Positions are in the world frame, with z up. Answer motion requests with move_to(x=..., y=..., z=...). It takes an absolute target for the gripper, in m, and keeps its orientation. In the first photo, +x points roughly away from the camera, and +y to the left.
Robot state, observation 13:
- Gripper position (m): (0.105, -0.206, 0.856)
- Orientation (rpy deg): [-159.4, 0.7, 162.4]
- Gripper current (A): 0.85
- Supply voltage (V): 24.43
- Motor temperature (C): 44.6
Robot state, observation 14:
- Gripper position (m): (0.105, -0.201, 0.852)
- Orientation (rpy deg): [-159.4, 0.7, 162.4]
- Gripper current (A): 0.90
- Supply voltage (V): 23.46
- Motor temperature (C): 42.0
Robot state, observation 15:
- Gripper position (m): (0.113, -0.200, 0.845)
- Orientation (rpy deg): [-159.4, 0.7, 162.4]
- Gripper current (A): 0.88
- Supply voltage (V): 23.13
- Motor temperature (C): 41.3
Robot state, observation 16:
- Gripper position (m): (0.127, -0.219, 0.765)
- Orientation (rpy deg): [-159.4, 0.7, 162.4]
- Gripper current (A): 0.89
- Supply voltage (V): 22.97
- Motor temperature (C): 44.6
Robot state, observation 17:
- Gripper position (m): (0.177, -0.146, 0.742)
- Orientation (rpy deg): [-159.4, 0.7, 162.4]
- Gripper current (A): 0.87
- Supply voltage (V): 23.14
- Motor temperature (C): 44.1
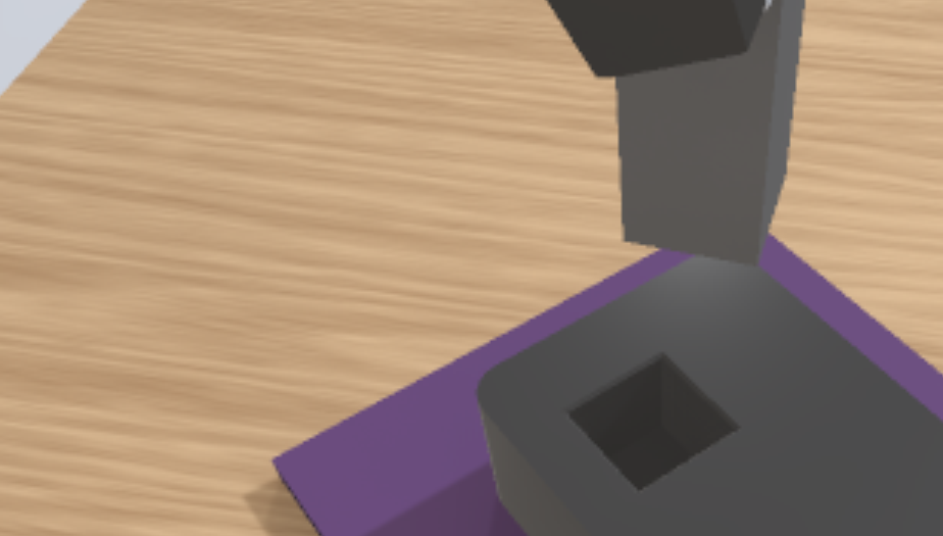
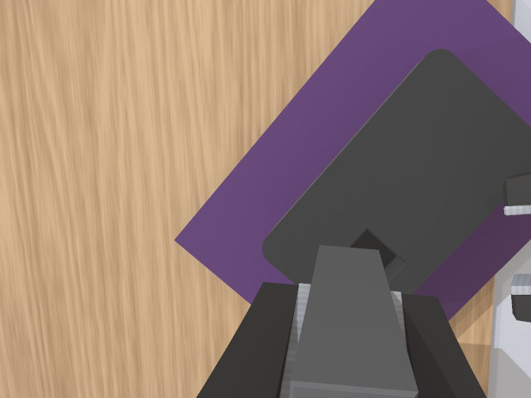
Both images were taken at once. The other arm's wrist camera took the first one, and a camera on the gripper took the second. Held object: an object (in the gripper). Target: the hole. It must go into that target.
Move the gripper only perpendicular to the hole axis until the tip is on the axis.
move_to(x=0.172, y=-0.139, z=0.742)

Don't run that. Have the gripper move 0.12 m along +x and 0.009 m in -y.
move_to(x=0.297, y=-0.155, z=0.742)

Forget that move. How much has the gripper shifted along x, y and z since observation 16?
(0.050, 0.073, -0.023)
